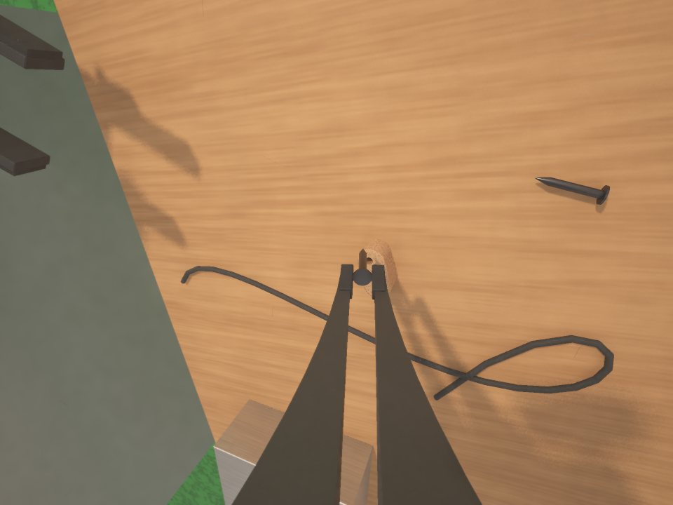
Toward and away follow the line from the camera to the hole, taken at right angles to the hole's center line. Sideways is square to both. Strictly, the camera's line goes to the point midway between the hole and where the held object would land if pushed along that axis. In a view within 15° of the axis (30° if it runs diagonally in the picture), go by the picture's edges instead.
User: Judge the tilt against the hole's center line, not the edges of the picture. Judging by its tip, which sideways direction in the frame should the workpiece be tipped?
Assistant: Right
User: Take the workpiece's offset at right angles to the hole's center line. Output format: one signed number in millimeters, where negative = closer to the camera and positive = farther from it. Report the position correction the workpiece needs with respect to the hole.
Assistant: 12.6
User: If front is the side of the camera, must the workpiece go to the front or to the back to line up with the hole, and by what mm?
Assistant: To the back, 12.6 mm.
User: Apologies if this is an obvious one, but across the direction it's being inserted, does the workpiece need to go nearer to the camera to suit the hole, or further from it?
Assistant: further
